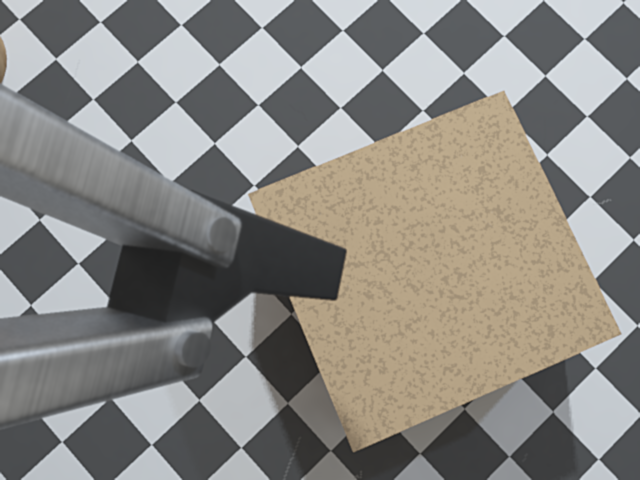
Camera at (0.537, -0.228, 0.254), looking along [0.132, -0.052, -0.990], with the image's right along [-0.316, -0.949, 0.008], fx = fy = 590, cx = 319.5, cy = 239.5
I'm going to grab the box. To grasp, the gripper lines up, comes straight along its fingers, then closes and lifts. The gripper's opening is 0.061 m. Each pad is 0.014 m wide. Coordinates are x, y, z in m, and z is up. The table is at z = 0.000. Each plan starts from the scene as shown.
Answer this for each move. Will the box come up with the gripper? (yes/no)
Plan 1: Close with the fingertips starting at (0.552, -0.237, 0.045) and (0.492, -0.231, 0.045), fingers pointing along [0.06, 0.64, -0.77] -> no
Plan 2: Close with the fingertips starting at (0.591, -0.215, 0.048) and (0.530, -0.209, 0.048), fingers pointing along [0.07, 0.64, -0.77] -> no
